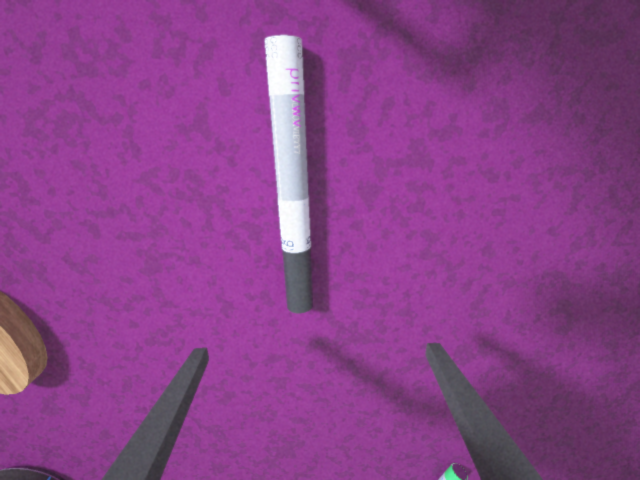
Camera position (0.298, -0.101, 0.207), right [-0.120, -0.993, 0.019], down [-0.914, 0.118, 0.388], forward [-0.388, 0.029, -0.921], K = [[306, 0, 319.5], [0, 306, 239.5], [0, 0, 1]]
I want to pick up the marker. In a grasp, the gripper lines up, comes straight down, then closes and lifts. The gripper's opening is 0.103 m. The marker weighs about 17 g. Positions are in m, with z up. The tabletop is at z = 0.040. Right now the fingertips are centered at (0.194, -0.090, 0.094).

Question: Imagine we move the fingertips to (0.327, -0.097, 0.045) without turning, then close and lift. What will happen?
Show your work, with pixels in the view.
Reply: Open fingertips: (180, 43) and (409, 41)
Their height above the table: 0.005 m
Way in: clear.
The fingers overlap it by 0.011 m from their tips.
Width at the pads: 0.015 m
Once gripped, the pads press on it head-on.
Weight: about 17 g
Center of mass: (293, 195), 0.069 m horizontally from the middle of where it's gripped
The pads can hold that.
Answer: It's held firmly, and lifts cleanly.

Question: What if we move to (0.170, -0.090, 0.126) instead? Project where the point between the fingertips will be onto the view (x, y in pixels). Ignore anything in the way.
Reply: (325, 451)

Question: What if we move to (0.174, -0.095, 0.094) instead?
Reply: (332, 380)
